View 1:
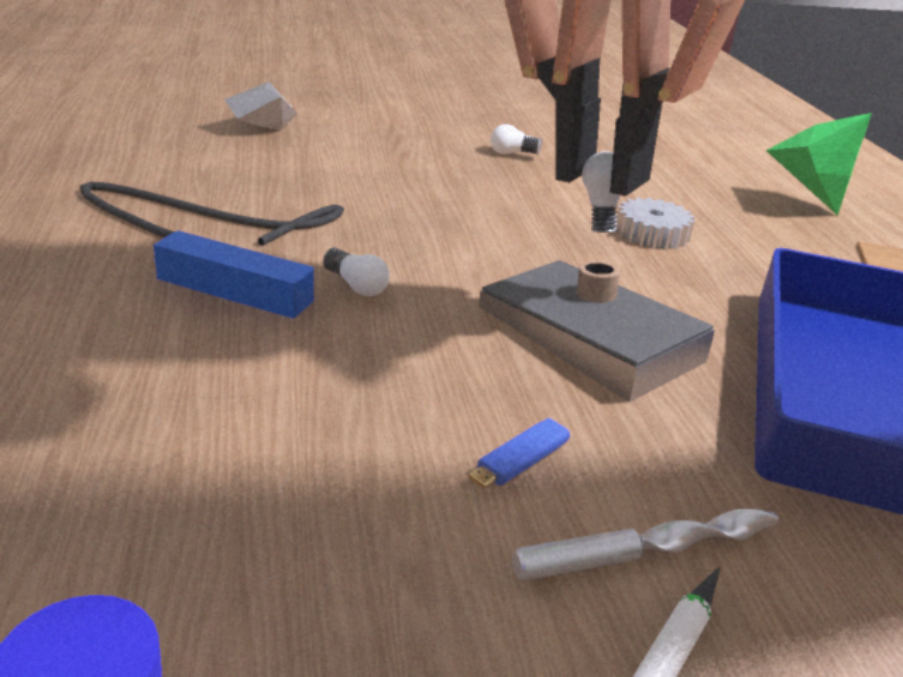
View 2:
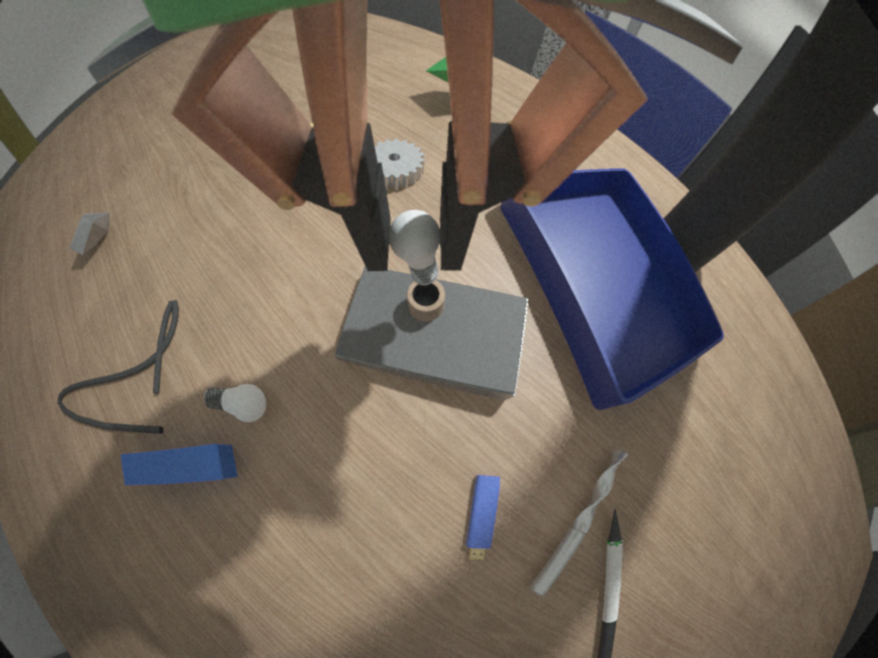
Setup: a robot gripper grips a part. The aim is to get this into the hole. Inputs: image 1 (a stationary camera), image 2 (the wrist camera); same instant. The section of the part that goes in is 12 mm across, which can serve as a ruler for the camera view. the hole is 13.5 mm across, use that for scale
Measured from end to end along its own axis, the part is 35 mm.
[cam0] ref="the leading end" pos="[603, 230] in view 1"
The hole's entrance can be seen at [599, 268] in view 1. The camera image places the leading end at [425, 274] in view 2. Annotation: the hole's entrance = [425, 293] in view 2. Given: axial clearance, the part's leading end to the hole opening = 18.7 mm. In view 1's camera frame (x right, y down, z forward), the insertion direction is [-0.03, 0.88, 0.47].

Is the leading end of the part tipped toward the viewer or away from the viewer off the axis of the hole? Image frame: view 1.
toward
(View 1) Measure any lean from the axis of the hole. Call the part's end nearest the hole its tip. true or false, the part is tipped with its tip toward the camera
true
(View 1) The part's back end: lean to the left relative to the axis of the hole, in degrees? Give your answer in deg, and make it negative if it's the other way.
+5
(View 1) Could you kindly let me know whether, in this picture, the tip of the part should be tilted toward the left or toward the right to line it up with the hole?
The tip should be tilted toward the left.
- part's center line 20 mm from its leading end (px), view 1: [604, 185]
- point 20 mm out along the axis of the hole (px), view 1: [604, 227]
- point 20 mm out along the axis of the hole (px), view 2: [425, 273]
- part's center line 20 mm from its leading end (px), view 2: [416, 244]
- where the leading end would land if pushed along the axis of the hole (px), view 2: [425, 293]
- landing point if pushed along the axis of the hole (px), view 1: [599, 268]
